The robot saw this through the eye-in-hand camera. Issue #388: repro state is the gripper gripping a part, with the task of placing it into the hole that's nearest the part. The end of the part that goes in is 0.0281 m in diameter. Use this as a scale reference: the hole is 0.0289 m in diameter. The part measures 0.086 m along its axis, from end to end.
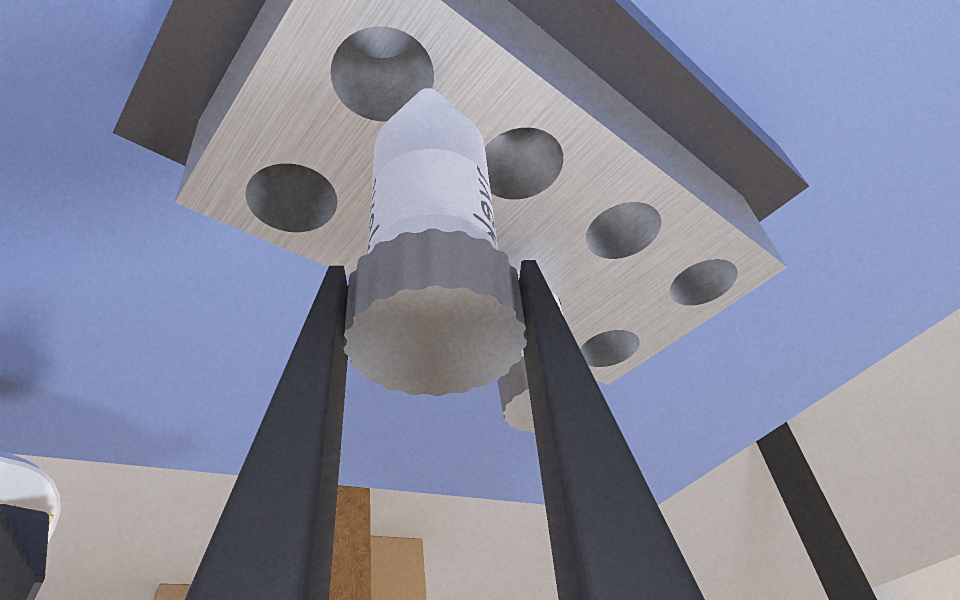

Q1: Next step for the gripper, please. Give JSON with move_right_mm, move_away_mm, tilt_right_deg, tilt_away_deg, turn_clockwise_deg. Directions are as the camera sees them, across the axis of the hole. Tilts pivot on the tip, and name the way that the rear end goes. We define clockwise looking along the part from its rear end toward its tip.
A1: {"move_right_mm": -12.1, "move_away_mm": -3.9, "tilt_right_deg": 3, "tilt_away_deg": 0, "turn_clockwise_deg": 0}

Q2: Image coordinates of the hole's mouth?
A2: (383, 76)

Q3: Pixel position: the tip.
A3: (428, 99)

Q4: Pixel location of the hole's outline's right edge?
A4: (434, 73)

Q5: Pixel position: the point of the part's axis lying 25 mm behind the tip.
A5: (430, 153)

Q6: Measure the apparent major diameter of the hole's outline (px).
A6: 104

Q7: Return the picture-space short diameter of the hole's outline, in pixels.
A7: 94

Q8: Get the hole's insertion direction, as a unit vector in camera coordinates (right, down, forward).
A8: [-0.13, -0.75, 0.65]

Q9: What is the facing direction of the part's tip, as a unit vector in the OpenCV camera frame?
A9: [-0.07, -0.76, 0.65]

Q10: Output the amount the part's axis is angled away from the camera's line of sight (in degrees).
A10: 32

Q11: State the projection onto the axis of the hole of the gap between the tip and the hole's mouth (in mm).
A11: 7

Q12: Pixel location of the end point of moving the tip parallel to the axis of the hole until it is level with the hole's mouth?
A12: (426, 86)
